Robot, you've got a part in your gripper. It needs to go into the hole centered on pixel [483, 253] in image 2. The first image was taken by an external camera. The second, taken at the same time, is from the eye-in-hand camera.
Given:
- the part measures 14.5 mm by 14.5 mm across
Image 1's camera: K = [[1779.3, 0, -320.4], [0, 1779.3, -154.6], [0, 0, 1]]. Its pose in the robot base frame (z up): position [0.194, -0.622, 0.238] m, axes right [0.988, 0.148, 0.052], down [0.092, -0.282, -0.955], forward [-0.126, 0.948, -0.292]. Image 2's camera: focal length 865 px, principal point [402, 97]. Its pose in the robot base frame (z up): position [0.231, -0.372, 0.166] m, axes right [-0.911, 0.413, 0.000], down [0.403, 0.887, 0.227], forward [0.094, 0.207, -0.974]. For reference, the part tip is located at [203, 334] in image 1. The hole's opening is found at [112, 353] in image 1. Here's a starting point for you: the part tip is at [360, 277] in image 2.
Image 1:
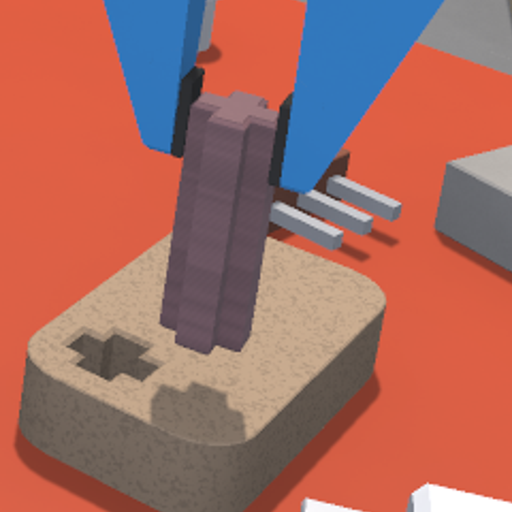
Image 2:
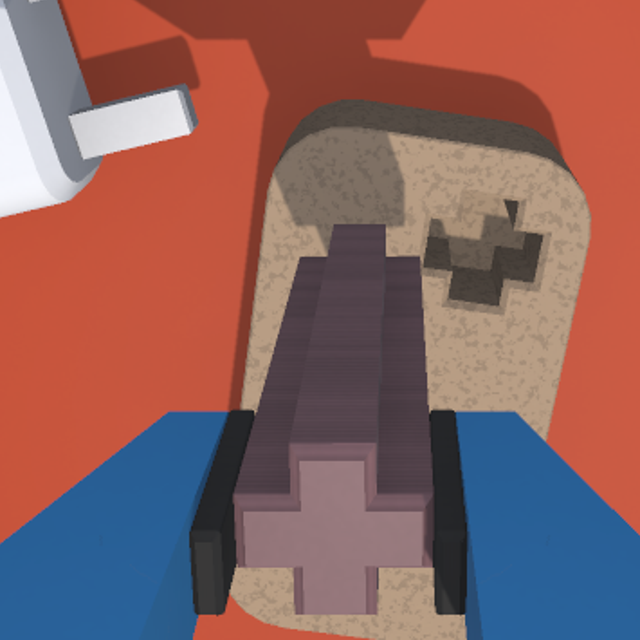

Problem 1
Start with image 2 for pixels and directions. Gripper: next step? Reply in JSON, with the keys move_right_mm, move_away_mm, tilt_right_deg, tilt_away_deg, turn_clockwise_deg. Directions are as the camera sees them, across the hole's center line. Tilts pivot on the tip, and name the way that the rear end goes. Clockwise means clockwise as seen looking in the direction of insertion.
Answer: {"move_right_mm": 15.9, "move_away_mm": 2.7, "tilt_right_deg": 0, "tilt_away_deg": 0, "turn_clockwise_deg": 9}

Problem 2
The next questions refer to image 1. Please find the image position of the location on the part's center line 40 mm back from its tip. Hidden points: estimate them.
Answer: [235, 129]

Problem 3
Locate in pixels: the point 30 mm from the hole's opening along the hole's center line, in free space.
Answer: [132, 208]

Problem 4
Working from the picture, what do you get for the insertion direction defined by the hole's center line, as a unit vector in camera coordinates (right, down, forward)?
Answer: [-0.05, 0.95, 0.29]

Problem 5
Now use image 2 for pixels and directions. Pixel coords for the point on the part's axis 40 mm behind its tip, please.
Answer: [337, 498]

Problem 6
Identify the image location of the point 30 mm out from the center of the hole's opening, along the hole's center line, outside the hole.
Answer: [510, 372]

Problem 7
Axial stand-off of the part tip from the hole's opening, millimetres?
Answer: 11.2 mm

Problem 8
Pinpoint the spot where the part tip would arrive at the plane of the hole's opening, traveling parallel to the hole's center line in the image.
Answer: [364, 241]

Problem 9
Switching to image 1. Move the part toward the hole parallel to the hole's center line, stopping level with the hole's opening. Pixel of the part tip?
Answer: [195, 388]
